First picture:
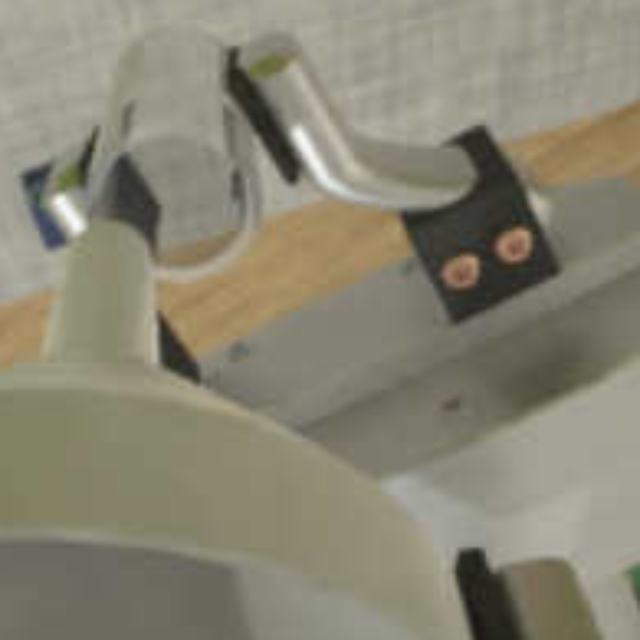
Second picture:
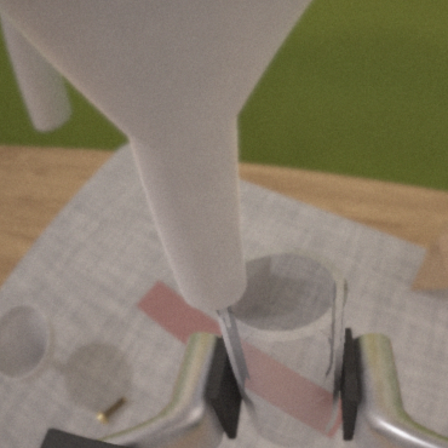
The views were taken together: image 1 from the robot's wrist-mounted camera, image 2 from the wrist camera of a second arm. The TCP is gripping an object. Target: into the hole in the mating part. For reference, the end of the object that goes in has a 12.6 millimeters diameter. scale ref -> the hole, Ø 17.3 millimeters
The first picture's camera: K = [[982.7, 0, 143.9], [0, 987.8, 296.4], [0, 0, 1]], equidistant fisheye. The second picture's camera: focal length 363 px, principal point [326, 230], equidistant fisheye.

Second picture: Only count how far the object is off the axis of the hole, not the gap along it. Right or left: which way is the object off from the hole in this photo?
It's off to the left.
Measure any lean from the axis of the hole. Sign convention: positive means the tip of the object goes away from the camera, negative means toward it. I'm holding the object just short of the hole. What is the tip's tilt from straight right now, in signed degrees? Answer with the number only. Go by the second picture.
2.3
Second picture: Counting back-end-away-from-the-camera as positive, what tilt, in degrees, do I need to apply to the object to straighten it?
2.3 degrees
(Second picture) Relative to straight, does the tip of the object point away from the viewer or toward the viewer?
away
